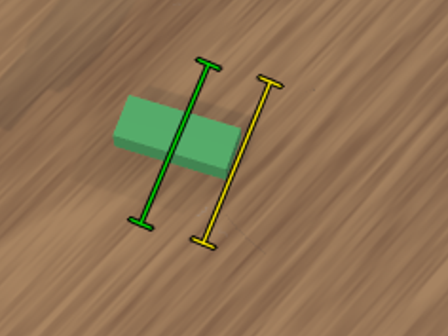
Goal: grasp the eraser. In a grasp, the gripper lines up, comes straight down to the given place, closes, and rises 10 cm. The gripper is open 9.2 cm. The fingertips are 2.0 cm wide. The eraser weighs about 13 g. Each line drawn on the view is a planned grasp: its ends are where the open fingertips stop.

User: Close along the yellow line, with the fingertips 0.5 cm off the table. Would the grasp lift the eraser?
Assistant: Yes
